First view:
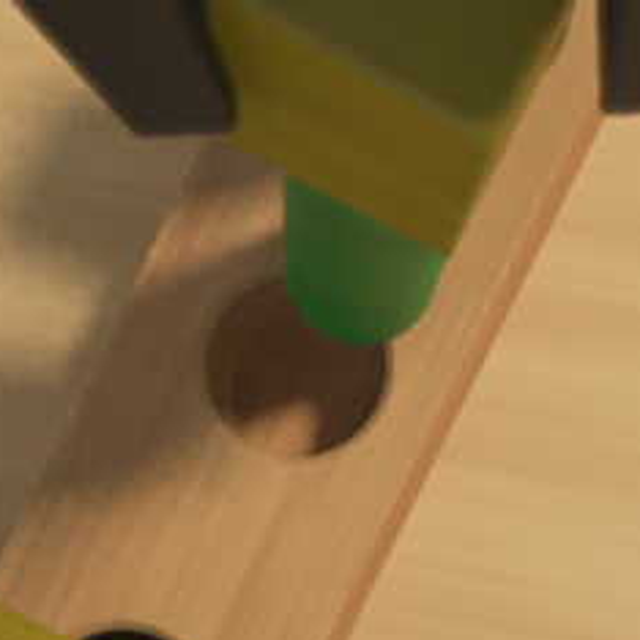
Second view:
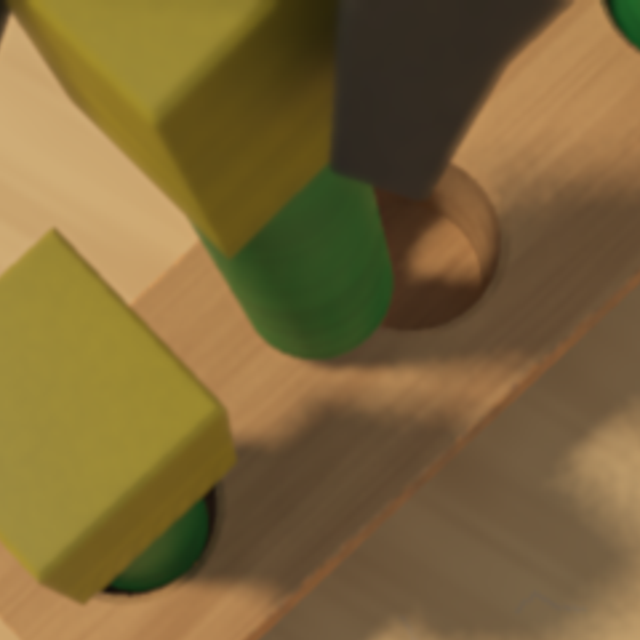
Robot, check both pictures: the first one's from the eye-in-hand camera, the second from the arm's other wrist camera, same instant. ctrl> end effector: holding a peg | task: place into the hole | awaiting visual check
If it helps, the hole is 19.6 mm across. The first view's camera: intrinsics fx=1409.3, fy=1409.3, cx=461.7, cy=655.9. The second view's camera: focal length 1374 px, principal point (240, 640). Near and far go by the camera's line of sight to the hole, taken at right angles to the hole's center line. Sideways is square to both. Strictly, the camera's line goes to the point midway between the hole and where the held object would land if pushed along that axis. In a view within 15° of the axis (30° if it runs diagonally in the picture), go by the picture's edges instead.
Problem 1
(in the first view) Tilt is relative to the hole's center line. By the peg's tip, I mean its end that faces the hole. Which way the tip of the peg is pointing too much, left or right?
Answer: It points too much to the left.

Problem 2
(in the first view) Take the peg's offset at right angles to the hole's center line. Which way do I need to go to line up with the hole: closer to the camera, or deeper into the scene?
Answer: Closer to the camera.

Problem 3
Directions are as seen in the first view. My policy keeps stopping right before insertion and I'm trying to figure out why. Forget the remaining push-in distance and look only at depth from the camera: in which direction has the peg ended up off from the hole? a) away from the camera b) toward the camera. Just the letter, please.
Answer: a
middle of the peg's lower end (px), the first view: (360, 268)
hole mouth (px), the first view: (293, 365)
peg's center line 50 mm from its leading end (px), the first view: (400, 50)
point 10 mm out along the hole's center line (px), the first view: (277, 344)
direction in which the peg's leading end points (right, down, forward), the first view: [-0.13, 0.02, 0.99]
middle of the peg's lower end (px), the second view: (317, 286)
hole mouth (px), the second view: (411, 239)
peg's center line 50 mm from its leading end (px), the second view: (217, 46)
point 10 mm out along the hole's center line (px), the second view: (420, 205)
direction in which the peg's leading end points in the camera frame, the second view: [0.19, 0.08, 0.98]
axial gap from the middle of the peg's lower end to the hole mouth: 3.2 mm
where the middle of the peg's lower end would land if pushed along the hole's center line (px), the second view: (316, 295)
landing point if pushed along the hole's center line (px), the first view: (363, 276)

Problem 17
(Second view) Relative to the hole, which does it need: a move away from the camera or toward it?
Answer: away

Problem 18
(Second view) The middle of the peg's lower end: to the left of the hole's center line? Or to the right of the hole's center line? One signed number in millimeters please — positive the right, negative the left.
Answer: -8.9

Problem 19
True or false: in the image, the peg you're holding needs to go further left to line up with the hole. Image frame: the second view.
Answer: False
